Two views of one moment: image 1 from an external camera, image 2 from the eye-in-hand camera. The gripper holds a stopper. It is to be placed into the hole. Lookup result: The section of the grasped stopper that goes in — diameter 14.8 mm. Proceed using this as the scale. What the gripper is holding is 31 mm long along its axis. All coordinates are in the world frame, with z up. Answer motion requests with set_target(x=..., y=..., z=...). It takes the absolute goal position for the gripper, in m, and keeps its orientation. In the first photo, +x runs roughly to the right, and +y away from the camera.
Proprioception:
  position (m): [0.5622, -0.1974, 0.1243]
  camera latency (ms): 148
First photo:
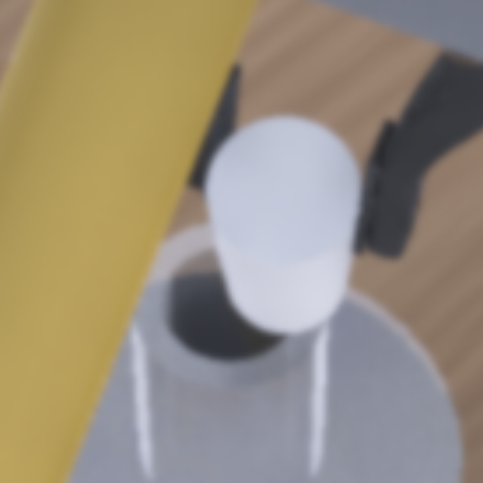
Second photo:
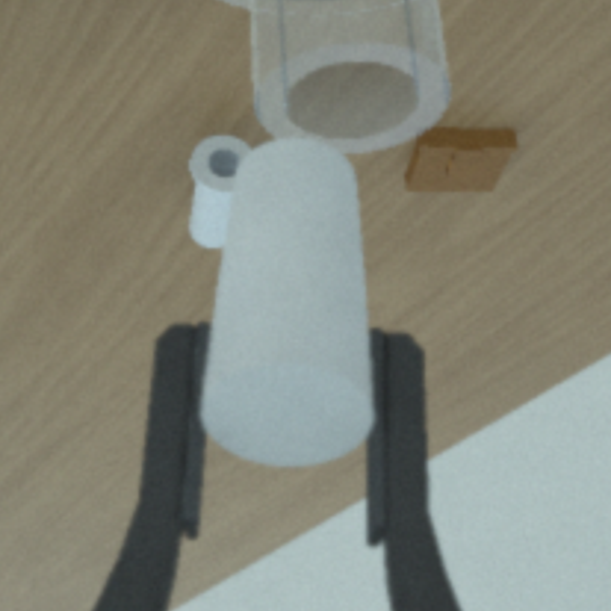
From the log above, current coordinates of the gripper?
[0.5622, -0.1974, 0.1243]
